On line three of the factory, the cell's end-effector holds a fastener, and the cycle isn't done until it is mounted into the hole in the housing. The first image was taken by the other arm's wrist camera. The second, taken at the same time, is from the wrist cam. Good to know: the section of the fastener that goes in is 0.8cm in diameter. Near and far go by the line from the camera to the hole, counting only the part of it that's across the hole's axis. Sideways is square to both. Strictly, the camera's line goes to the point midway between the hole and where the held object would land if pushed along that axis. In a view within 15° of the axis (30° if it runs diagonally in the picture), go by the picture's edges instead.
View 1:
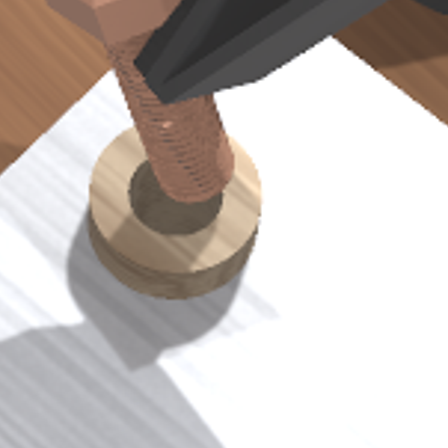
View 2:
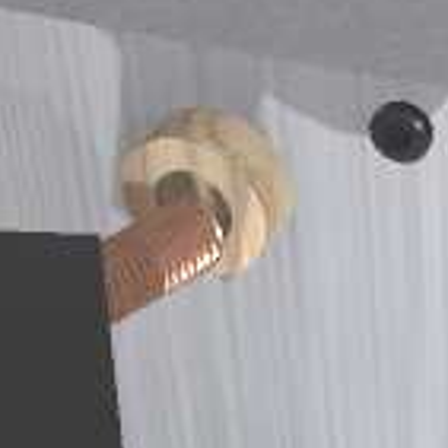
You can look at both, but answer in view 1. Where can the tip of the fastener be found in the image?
(195, 168)

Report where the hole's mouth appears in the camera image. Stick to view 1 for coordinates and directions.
(175, 193)

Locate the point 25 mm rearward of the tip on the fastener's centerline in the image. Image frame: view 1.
(145, 30)

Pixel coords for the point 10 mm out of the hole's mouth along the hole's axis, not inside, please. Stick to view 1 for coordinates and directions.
(181, 146)

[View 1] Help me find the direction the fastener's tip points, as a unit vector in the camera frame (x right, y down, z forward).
[0.21, 0.50, 0.84]

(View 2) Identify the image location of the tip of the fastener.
(193, 233)

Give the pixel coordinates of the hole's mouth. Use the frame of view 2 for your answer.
(192, 208)

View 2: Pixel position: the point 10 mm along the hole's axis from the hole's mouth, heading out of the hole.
(142, 261)

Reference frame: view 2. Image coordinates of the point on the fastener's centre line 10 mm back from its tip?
(132, 268)

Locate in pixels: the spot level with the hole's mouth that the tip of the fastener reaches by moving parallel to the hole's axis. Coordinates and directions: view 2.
(209, 216)

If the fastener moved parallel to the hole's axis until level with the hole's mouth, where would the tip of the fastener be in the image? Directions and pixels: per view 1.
(193, 183)

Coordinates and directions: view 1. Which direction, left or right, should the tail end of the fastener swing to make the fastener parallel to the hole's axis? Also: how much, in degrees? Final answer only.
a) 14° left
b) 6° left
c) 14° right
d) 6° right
c

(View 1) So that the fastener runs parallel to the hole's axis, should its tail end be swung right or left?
Right

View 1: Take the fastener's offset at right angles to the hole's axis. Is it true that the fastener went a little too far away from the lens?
Yes

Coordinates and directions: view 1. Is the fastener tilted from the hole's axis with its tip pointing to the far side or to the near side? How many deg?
Near side, 2°

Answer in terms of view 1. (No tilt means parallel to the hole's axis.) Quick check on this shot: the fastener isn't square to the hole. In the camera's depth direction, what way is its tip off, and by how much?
Toward the camera, 2°

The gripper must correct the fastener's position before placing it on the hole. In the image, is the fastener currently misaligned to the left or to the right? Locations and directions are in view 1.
To the right

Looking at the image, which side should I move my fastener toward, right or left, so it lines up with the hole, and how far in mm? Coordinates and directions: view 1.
Left, 1.6 mm
